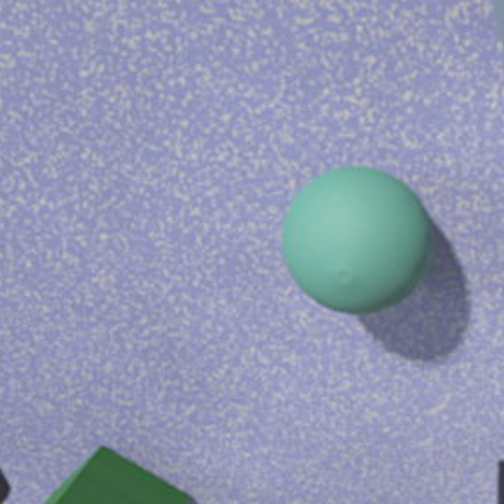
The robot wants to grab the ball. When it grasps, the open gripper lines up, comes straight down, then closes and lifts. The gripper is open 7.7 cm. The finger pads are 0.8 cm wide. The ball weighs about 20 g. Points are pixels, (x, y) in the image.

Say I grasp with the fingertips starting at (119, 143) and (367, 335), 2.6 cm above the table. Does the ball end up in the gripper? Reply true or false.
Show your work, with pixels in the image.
Way in: clear.
The fingers overlap it by 0.8 cm from their tips.
They only catch its edge, so the first finger pushes it aside.
Answer: false
